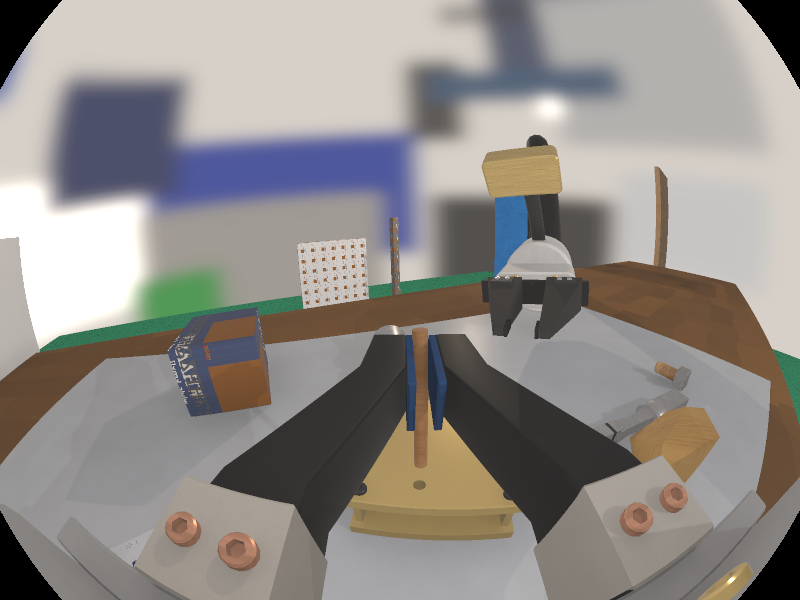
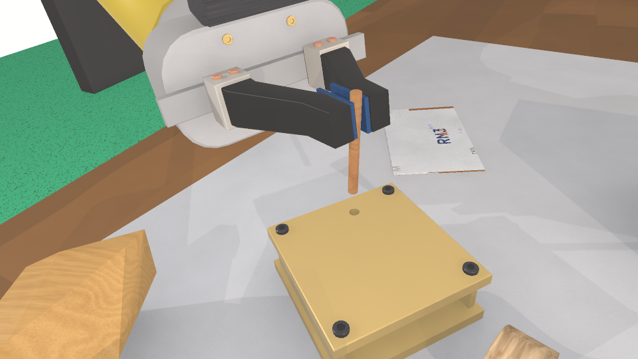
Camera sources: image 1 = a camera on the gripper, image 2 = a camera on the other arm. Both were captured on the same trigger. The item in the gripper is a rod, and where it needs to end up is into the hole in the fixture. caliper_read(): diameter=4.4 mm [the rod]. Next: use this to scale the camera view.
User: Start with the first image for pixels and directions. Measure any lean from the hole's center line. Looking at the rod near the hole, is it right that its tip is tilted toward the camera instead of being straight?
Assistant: Yes
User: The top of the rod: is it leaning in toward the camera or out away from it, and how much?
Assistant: Out away from the camera, 5.9 degrees
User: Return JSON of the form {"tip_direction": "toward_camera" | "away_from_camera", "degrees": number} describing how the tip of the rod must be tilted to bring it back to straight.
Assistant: {"tip_direction": "away_from_camera", "degrees": 5.9}
